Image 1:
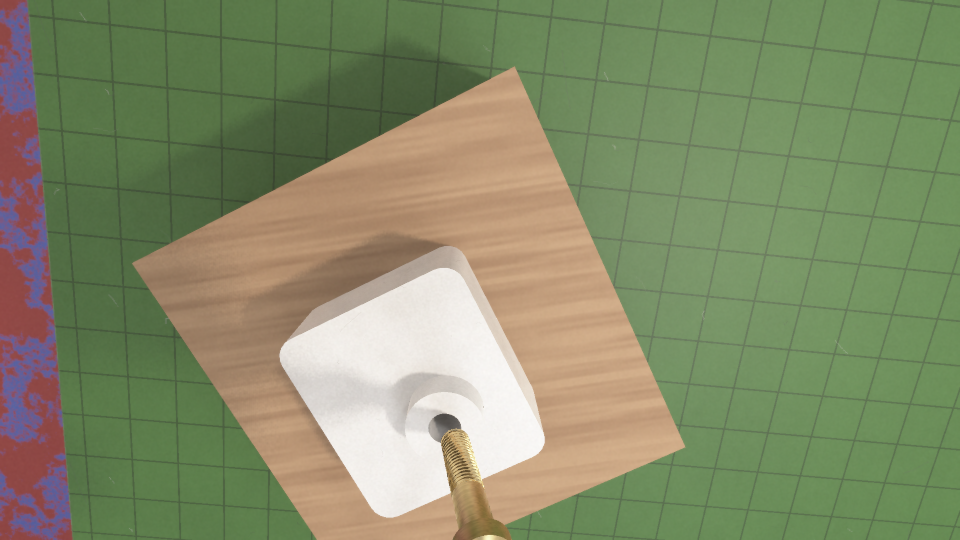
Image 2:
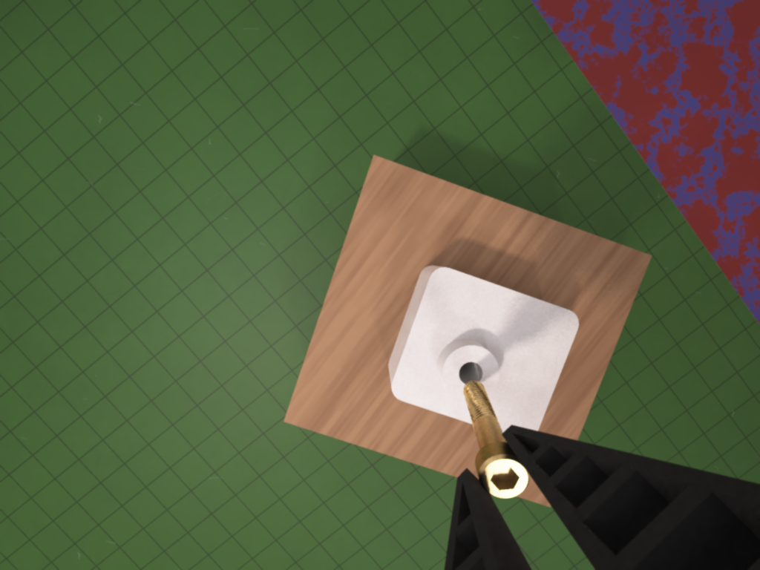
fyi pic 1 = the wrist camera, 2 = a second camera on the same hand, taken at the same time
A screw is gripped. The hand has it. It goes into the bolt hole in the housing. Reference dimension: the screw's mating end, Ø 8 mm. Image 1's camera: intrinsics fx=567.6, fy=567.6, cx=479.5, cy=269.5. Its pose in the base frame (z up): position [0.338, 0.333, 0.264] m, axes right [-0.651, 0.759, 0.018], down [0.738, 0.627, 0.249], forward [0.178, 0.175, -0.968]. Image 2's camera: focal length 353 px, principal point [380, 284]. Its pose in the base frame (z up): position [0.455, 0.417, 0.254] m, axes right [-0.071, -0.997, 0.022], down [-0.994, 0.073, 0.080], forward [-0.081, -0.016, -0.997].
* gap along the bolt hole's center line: 0.0089 m
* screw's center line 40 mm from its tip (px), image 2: [499, 464]
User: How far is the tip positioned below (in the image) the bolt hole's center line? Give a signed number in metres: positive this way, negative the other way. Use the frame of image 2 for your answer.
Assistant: 0.0032
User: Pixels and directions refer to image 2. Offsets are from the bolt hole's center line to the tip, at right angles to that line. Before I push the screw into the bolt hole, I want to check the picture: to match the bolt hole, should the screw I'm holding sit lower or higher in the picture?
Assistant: higher
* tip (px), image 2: [473, 389]
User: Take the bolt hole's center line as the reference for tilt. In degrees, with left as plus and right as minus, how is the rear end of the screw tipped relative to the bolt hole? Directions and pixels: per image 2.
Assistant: +6°
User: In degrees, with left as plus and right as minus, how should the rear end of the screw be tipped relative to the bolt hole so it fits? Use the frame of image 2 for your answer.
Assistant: -6°
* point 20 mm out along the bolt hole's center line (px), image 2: [487, 393]
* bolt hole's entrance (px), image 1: [444, 428]
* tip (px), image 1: [455, 441]
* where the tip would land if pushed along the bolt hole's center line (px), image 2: [467, 381]
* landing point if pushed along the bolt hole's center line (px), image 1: [455, 424]
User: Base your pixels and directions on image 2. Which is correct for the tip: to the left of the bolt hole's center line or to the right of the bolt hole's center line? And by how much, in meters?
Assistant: left, 0.0013 m
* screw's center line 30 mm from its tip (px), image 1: [473, 514]
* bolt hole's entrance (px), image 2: [470, 373]
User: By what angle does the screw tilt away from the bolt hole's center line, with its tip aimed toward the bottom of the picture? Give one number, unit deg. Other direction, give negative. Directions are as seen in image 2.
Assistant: -6
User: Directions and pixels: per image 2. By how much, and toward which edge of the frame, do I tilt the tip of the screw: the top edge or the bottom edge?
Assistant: 6° toward the bottom edge
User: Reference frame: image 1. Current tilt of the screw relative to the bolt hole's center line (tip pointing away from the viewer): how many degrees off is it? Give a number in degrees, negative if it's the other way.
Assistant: 1
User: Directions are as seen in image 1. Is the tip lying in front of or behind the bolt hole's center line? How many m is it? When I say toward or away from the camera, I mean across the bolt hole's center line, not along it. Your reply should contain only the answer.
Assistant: in front, 0.0015 m
